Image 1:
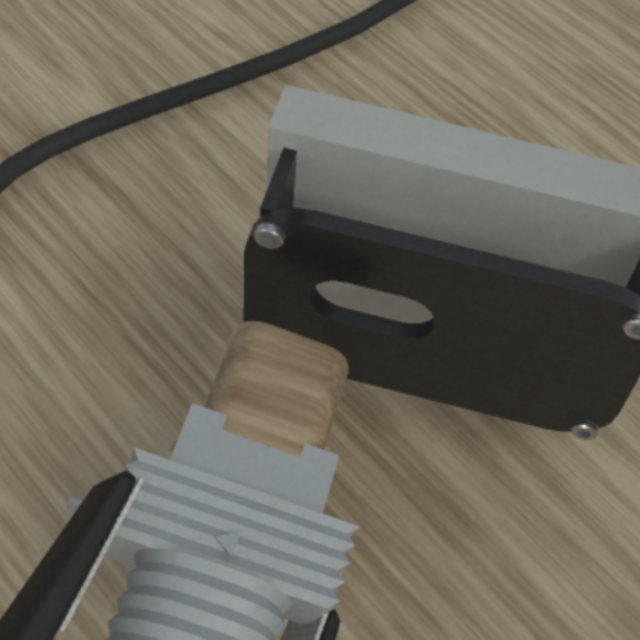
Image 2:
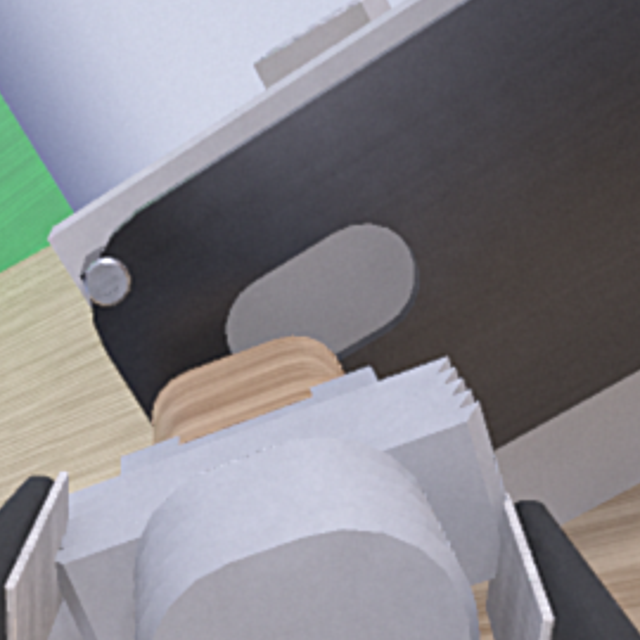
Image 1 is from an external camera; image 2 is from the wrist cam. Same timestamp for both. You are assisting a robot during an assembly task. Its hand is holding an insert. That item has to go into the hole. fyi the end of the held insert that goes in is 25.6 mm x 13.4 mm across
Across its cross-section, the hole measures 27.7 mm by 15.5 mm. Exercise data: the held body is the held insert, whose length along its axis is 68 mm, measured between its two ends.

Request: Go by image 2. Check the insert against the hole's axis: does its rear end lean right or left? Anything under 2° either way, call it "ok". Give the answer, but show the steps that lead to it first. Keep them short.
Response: Tip at [246, 399]
50 mm back along its center line: [287, 569]
If it were straight, that would be at [277, 532]
The difference has a component of 12.2 px right
At about 10.22 px/mm, that's 12.2 / 10.22 = 1.2 mm
Its rear end leans asin(1.2 / 50) = 1° that way, so its tip points left
Final answer: ok
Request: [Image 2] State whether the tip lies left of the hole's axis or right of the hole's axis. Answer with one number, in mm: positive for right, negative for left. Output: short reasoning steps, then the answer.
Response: Tip at [246, 399], hole at [322, 306]
Gap along the axis ≈ 11.9 mm
Pushed straight in, it lands at [241, 377]
Its miss has a component of 77.4 px left
Scale that way ≈ 7.27 px/mm
Offset = 77.4 / 7.27 = 10.6 mm
Final answer: -10.6
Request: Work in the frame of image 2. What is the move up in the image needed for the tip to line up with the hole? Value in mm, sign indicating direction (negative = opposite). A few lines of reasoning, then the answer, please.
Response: Tip at [246, 399], hole at [322, 306]
Gap along the axis ≈ 11.9 mm
Pushed straight in, it lands at [241, 377]
Its miss has a component of 70.8 px down in the image
Scale that way ≈ 7.21 px/mm
Offset = 70.8 / 7.21 = 9.8 mm
Final answer: +9.8
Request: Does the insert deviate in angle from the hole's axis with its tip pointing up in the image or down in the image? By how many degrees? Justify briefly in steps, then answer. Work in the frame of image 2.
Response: Tip at [246, 399]
50 mm back along its center line: [287, 569]
If it were straight, that would be at [277, 532]
The difference has a component of 37.2 px down in the image
At about 9.53 px/mm, that's 37.2 / 9.53 = 3.9 mm
Its rear end leans asin(3.9 / 50) = 4° that way, so its tip points up in the image
Final answer: 4° up
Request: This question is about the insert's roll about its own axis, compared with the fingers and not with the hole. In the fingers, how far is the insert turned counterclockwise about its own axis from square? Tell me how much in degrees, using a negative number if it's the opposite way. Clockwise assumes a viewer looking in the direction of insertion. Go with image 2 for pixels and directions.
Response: +21
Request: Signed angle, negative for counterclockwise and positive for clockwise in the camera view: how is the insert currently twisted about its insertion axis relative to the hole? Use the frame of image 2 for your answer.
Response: 11°
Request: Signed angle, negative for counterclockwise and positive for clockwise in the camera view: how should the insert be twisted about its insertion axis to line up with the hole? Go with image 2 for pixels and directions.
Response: -11°
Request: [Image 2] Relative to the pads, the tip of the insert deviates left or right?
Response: left
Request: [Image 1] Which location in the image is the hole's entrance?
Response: [371, 310]
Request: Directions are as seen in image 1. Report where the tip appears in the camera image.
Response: [292, 347]
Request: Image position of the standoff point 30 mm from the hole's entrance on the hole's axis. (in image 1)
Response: [337, 433]
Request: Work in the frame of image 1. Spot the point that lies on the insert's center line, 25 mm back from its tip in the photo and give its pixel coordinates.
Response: [254, 456]
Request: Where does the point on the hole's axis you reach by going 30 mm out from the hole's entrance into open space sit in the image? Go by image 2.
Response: [350, 357]
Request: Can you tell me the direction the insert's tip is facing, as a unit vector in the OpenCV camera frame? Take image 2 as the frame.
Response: [0.00, -0.46, 0.89]
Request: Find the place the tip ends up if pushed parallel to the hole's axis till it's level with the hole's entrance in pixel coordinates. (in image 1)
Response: [307, 301]
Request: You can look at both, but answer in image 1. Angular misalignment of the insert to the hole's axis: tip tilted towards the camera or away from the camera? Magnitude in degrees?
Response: 5° towards
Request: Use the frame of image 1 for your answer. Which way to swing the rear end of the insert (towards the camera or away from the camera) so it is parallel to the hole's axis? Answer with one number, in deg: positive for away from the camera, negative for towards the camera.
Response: -5
